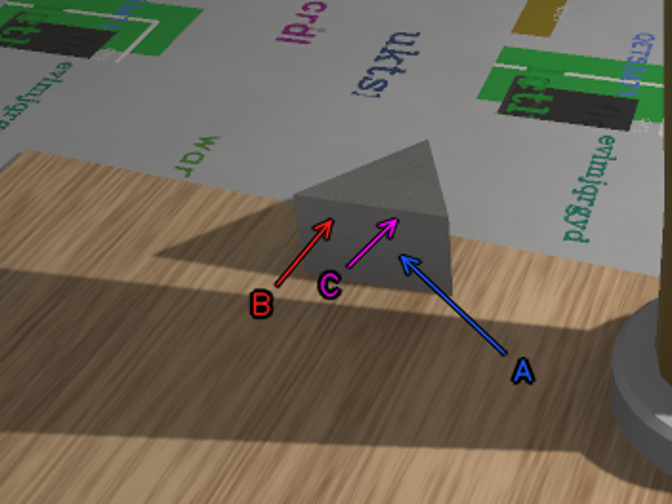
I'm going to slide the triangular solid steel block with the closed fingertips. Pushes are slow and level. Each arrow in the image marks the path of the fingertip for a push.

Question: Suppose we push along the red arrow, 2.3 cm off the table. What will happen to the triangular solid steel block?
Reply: It slides, and turns clockwise by about 30° (seen from above).
